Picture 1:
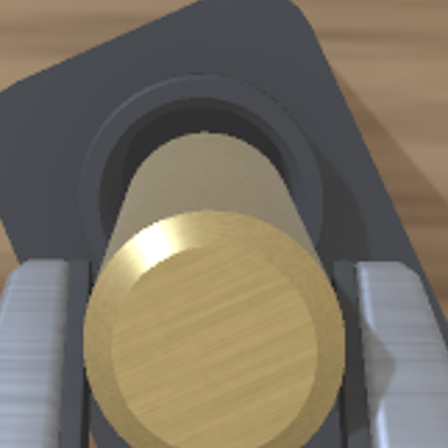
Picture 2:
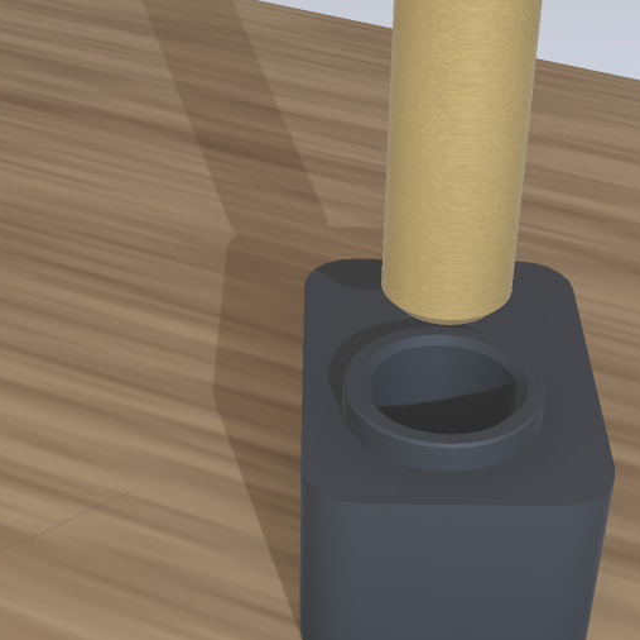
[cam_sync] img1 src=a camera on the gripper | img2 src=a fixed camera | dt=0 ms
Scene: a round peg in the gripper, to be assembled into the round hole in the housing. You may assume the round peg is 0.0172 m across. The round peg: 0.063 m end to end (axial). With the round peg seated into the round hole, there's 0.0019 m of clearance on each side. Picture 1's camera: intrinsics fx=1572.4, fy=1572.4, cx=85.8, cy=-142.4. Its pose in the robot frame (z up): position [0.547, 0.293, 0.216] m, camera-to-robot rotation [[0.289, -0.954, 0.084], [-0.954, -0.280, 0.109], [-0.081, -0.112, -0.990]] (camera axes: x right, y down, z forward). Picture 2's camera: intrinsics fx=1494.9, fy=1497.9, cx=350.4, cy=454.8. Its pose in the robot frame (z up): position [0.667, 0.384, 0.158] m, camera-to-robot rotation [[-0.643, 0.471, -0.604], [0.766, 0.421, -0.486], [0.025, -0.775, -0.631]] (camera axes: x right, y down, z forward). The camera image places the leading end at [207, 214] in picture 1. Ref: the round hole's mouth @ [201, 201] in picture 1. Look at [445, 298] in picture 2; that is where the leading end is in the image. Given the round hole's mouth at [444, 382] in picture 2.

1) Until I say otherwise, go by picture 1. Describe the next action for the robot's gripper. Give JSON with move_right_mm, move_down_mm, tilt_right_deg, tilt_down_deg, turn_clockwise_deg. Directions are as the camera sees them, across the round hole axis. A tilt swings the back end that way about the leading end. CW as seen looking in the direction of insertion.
{"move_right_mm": -0.7, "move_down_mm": 0.1, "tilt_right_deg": -1, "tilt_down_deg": -1, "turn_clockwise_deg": 0}
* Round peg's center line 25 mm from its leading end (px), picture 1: [209, 254]
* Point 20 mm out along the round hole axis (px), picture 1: [199, 222]
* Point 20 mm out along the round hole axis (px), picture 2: [454, 258]
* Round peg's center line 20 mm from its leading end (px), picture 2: [455, 160]
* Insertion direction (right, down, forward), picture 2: [-0.03, 0.78, 0.63]
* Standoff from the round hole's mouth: 13.7 mm
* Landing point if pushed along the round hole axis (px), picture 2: [439, 381]
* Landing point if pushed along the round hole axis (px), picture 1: [207, 200]
